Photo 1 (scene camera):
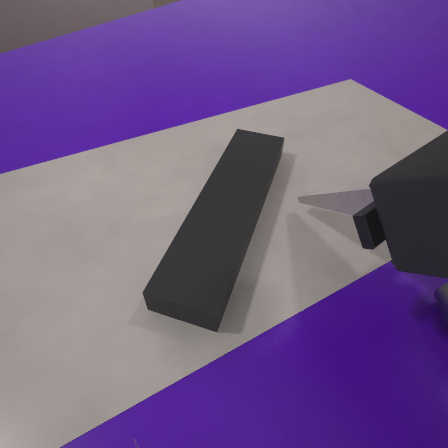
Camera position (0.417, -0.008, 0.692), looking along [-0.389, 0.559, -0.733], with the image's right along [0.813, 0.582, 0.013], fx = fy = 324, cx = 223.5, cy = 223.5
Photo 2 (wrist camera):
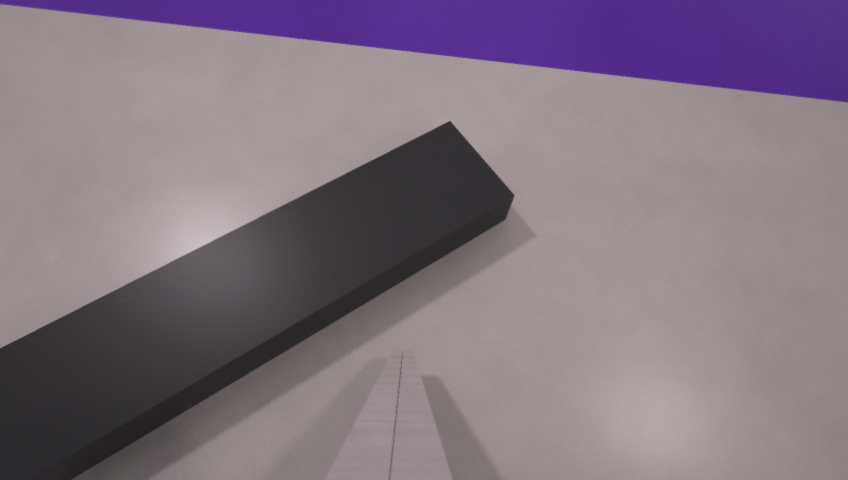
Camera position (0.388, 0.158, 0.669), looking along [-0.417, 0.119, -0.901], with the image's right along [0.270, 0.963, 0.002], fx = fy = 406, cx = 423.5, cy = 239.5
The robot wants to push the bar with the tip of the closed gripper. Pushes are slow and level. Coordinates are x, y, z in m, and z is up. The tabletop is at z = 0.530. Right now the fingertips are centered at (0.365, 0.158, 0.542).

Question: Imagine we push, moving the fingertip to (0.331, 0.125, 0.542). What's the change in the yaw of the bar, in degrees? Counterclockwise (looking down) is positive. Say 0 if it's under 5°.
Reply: 0

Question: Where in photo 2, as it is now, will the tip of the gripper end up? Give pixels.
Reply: (281, 278)

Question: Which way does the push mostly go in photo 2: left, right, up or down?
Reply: left
